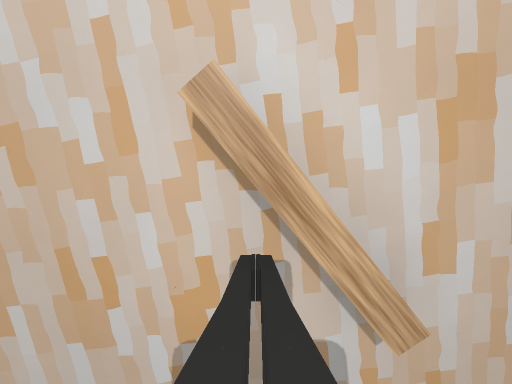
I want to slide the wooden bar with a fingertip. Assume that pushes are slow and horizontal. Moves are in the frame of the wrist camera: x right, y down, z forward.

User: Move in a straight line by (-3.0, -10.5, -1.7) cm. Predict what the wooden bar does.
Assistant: It slides, and turns clockwise by about 10° (seen from above).

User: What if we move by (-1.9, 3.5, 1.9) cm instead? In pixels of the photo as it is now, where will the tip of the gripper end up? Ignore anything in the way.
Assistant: (226, 313)
